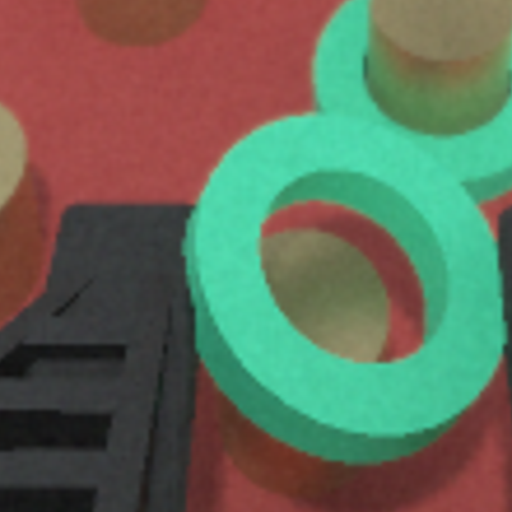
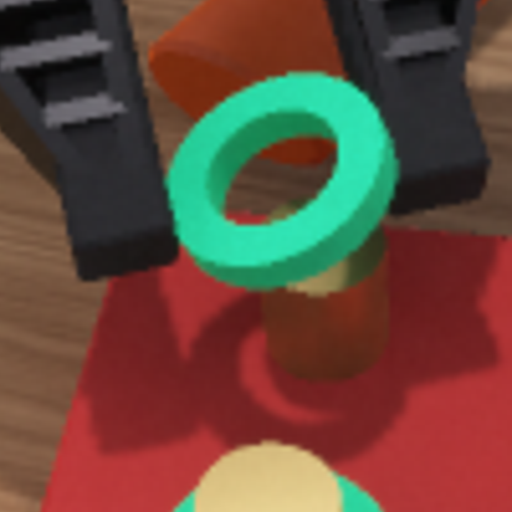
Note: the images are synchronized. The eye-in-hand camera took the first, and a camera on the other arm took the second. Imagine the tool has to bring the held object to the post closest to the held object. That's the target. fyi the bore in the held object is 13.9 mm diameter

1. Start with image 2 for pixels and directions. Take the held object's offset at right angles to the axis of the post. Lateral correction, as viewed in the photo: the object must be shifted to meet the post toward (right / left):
Right
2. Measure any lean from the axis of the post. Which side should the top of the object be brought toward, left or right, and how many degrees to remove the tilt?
Right, 19°
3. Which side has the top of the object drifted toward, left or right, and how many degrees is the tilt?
Left, 19°
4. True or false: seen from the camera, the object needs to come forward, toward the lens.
True
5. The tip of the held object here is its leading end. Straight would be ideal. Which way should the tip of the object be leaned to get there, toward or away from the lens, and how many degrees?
Toward the lens, 4°
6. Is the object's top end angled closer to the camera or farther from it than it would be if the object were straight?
It's angled closer to the camera.
